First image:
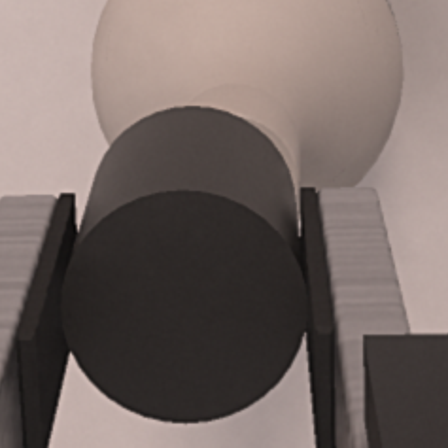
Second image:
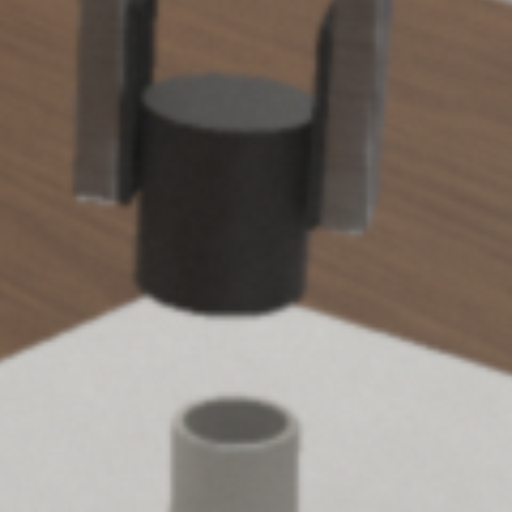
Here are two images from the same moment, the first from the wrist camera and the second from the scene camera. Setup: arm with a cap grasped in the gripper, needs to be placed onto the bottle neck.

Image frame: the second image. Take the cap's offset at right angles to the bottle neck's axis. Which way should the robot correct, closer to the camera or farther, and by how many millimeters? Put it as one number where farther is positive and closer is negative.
-3.4 mm

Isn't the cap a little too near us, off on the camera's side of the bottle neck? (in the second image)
No

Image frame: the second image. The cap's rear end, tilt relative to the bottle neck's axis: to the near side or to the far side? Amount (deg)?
0°

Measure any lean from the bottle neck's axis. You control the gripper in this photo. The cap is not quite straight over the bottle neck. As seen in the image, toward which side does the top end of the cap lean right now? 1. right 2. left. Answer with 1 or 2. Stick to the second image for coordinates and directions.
1

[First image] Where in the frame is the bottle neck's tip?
(230, 179)

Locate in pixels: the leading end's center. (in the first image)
(193, 203)

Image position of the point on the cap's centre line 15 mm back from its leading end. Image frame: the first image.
(186, 276)

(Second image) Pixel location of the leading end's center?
(219, 284)

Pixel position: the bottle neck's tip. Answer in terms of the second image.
(235, 421)

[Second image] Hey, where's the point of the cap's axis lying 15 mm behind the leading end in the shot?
(228, 150)

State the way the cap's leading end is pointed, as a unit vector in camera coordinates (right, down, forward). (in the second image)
[-0.05, 0.97, 0.26]

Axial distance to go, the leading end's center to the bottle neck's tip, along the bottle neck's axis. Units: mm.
14.0 mm

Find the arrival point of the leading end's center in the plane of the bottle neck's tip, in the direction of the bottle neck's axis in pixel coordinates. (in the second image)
(217, 406)

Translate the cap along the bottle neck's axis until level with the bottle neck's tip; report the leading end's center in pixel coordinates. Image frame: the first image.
(204, 150)

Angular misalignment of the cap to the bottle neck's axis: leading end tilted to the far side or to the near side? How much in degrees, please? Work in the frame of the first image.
0°

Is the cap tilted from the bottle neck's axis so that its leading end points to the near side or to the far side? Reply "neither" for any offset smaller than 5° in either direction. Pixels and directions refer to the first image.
neither

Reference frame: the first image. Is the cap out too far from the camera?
No

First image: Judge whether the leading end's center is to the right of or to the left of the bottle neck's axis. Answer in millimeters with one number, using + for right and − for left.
-3.1

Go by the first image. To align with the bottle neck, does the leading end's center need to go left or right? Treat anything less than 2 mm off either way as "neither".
right
